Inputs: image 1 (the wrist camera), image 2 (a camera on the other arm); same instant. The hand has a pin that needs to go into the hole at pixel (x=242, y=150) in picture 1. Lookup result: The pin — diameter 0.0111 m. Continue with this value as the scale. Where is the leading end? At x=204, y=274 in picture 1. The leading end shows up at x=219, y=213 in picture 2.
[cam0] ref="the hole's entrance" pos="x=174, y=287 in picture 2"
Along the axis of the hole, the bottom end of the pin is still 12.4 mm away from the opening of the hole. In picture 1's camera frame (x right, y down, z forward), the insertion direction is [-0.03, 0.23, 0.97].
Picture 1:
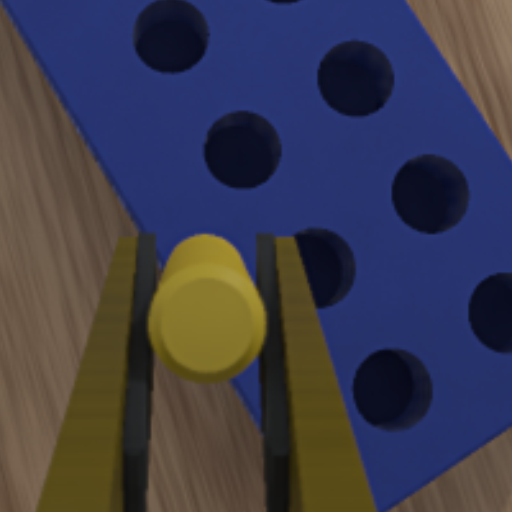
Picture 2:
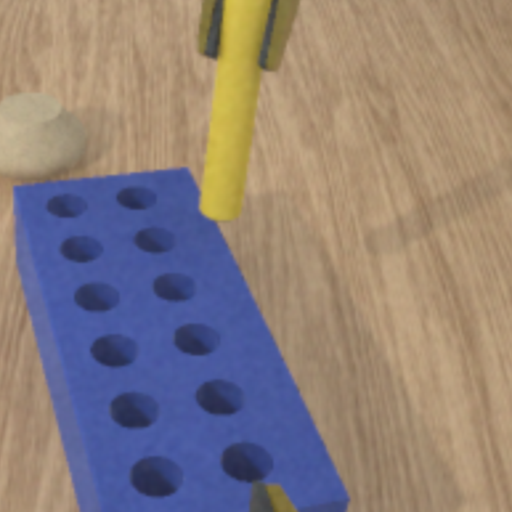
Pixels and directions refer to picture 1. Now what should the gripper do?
Tilt the pin's top 5° toward the top of the picture, pivoting on its leading end. Shift the pin 6.0 mm to the right and 18.6 mm toward the top of the picture. Then guide it straight in.

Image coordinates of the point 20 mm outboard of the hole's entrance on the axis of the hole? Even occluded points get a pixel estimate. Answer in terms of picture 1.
x=249, y=134

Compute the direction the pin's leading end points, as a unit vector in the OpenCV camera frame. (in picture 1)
[0.00, 0.14, 0.99]

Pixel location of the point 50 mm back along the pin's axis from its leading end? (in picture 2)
x=243, y=35

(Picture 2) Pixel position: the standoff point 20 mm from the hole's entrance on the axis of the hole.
x=179, y=224

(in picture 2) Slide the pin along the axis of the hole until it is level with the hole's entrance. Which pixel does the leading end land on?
x=216, y=250

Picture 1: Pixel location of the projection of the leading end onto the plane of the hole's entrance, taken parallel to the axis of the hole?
x=202, y=277
